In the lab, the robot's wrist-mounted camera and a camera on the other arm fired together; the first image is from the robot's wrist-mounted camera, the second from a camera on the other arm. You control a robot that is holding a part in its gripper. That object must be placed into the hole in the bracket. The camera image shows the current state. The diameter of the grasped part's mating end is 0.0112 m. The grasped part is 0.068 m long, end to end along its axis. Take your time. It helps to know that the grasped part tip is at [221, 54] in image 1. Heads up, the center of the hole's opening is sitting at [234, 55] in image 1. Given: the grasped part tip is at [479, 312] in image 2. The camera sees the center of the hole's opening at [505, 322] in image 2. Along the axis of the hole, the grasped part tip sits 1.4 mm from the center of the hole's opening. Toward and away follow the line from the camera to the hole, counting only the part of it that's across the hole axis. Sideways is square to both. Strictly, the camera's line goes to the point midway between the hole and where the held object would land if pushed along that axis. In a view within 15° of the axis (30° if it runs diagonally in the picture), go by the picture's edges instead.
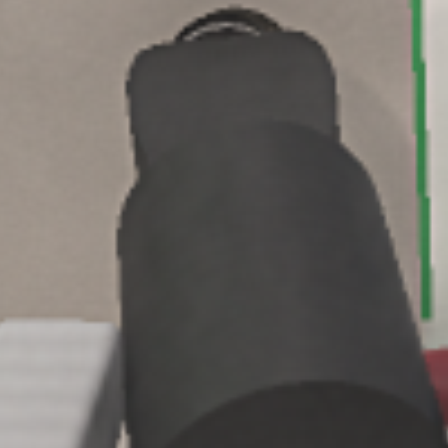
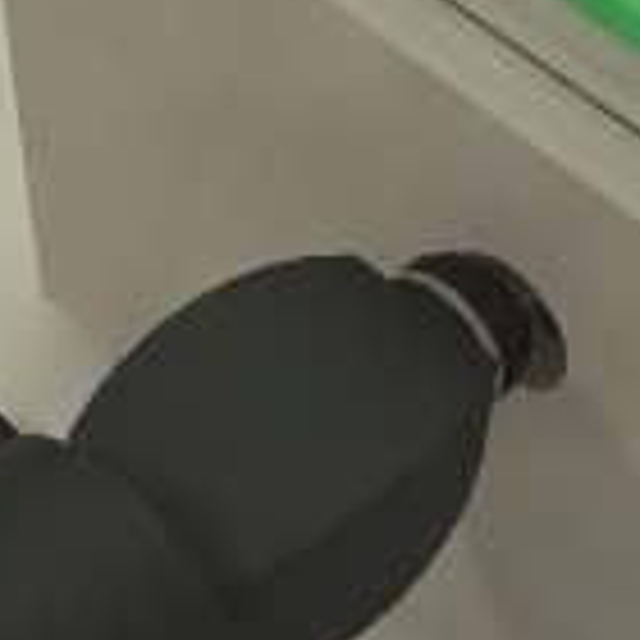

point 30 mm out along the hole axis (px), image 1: [256, 224]
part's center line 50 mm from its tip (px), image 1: [272, 353]
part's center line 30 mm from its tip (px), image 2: [159, 561]
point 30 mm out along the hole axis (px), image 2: [183, 574]
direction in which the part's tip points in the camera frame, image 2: [0.67, -0.53, 0.53]
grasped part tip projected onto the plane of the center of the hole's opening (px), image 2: [492, 301]
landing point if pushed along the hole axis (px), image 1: [220, 48]
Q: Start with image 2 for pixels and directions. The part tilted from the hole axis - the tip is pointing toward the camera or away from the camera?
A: away
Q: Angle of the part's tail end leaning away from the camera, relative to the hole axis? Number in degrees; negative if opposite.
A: -2
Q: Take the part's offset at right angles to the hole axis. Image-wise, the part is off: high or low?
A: High
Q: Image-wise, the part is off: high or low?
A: High
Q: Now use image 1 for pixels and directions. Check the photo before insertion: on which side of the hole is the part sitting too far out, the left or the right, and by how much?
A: The left, 1.3 mm
